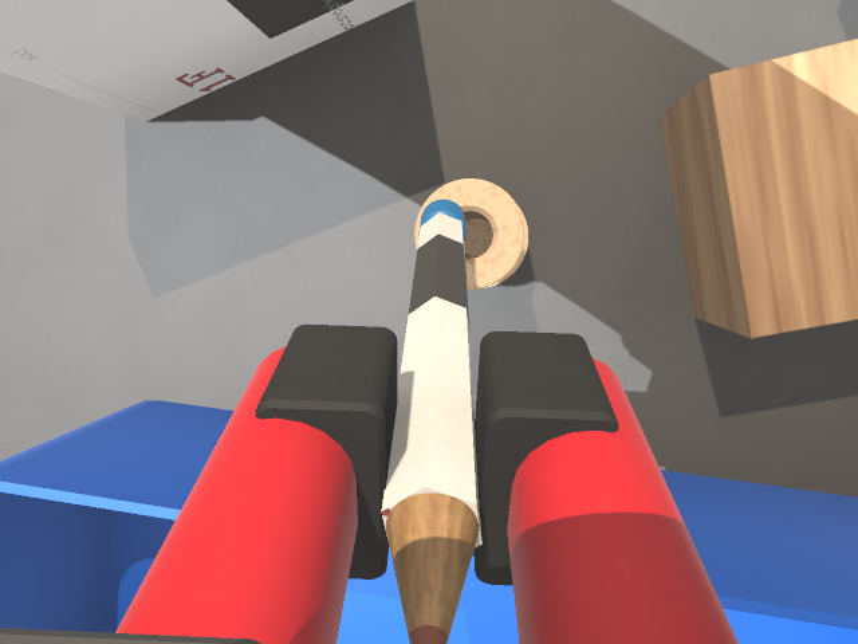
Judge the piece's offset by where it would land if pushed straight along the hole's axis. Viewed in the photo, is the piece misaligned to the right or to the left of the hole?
Left

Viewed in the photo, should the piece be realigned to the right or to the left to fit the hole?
Right

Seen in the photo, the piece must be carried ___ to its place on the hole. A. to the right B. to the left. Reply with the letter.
A

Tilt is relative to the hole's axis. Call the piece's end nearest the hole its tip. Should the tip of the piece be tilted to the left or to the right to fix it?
The tip should be tilted to the right.

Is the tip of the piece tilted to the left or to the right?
The tip is tilted to the left.

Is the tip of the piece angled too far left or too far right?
Too far left

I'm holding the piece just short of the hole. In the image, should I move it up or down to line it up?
down

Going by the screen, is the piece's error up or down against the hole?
The error is up on the screen.

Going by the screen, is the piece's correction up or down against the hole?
The correction is down on the screen.

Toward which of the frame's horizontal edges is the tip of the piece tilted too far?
Toward the top edge
